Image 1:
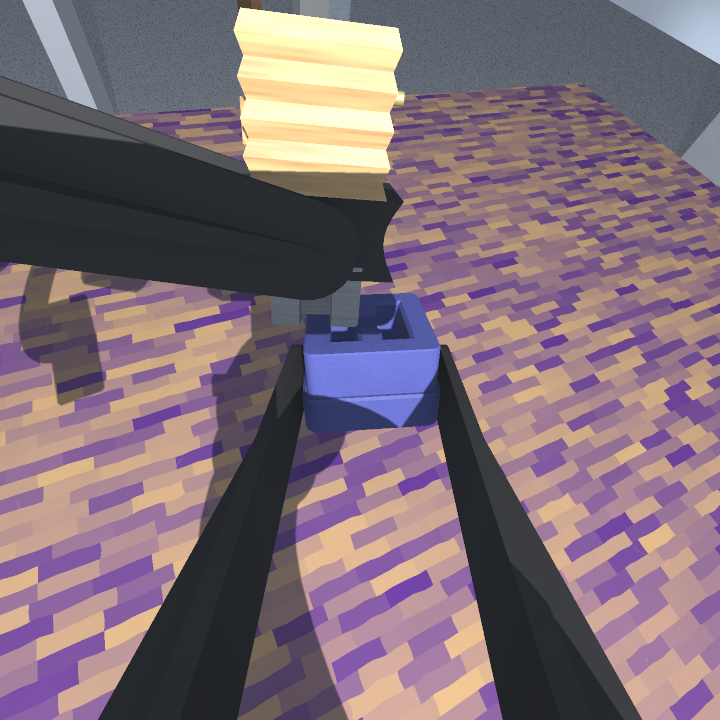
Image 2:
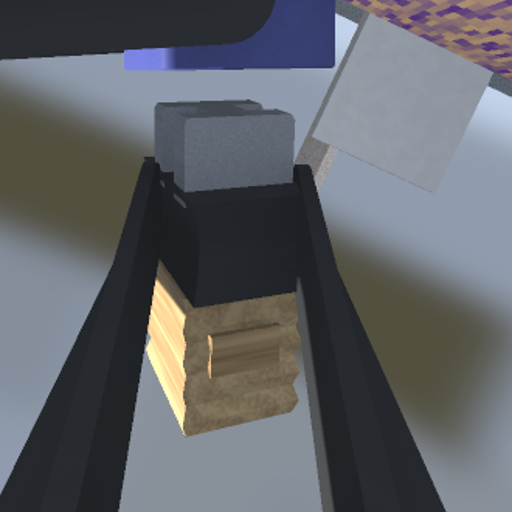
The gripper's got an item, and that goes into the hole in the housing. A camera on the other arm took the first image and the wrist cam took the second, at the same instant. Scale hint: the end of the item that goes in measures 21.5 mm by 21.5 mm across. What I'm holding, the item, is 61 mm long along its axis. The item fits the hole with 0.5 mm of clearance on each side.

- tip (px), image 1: x=316, y=308
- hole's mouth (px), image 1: x=367, y=319
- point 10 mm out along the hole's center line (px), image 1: x=367, y=288
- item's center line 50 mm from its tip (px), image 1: x=320, y=94
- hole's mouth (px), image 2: x=222, y=69
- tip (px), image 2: x=221, y=108
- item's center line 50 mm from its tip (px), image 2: x=217, y=340
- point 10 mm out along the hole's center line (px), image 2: x=223, y=114
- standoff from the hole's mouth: 7 mm
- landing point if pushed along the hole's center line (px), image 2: x=220, y=69
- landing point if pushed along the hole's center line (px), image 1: x=317, y=331
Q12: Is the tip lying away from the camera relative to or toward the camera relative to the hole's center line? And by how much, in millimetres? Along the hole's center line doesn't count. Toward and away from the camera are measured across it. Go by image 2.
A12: toward, 16 mm
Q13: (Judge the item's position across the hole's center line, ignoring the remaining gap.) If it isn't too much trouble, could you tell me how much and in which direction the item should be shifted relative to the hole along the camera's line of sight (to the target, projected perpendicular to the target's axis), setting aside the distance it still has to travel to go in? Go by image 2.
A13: 16 mm away from the camera
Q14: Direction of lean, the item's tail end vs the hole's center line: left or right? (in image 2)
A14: left
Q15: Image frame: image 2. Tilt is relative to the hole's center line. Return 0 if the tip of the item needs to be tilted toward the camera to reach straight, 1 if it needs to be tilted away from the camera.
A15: 1
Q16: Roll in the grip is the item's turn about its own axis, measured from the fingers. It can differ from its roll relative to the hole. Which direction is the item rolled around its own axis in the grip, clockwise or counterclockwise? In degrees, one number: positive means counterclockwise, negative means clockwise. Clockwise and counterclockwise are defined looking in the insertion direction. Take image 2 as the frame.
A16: -21
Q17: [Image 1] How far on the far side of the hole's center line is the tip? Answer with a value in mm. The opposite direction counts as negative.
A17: -6
